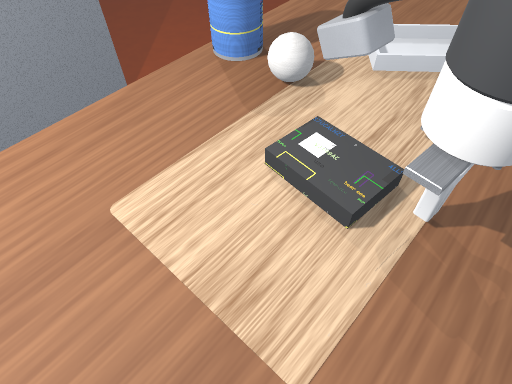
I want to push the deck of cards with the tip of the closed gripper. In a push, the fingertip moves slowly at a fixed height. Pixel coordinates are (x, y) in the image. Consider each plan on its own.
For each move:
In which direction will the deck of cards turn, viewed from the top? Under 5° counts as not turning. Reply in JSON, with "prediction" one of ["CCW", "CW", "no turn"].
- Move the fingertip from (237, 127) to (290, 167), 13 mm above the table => {"prediction": "CCW"}
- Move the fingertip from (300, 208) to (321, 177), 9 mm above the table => {"prediction": "no turn"}
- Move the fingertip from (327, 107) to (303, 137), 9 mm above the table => {"prediction": "CCW"}
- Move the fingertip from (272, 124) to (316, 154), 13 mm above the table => {"prediction": "no turn"}
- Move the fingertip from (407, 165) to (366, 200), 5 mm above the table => {"prediction": "CW"}
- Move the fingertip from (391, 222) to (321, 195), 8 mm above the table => {"prediction": "CW"}
